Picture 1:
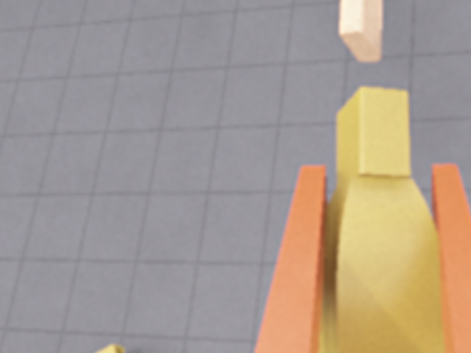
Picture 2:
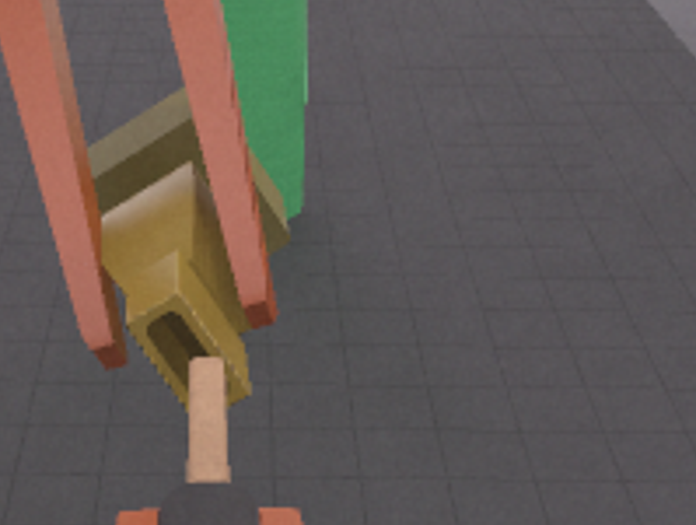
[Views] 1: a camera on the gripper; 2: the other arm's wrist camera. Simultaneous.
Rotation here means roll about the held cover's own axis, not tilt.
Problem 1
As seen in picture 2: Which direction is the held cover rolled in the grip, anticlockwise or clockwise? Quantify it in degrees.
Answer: 16 degrees anticlockwise
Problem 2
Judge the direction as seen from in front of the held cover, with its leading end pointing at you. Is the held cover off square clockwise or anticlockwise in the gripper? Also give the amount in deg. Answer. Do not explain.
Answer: 16 degrees anticlockwise
